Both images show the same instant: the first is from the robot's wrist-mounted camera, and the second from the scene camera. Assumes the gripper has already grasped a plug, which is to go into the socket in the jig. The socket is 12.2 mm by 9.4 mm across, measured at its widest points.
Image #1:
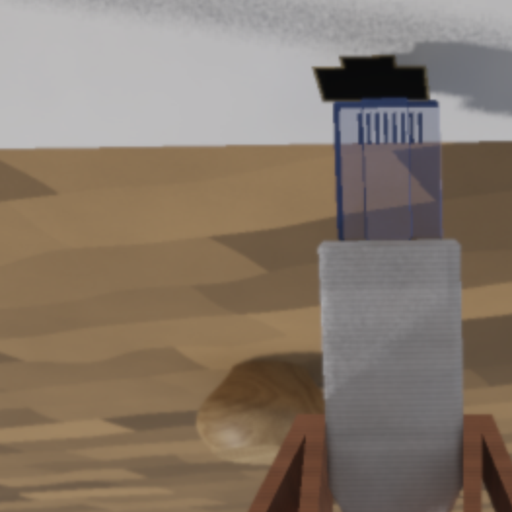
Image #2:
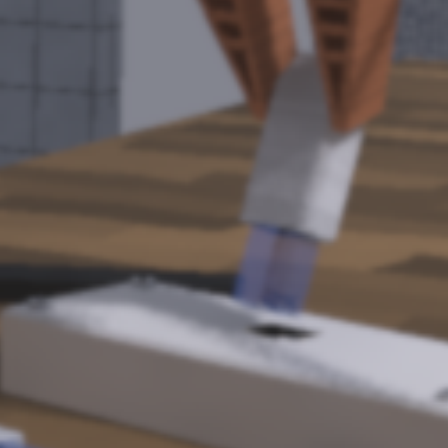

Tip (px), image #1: (387, 104)
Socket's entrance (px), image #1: (372, 84)
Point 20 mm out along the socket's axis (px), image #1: (370, 248)
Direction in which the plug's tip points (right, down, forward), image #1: [-0.02, -0.98, -0.18]
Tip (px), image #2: (265, 310)
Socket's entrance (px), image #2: (283, 331)
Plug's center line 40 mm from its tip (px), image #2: (320, 103)
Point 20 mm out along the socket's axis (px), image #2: (286, 225)
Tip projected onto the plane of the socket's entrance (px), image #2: (265, 331)
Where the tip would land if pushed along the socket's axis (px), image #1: (387, 70)
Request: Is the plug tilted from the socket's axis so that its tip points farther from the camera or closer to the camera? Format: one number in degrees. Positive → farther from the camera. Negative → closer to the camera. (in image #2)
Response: -16.8
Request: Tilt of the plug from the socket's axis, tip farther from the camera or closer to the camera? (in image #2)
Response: Closer
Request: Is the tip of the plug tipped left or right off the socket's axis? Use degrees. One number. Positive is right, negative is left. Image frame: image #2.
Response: -13.5
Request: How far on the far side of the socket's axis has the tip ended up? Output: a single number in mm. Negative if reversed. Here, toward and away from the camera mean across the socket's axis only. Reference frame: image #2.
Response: -0.9
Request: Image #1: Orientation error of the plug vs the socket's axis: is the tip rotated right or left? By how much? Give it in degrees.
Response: Left, 2.3°
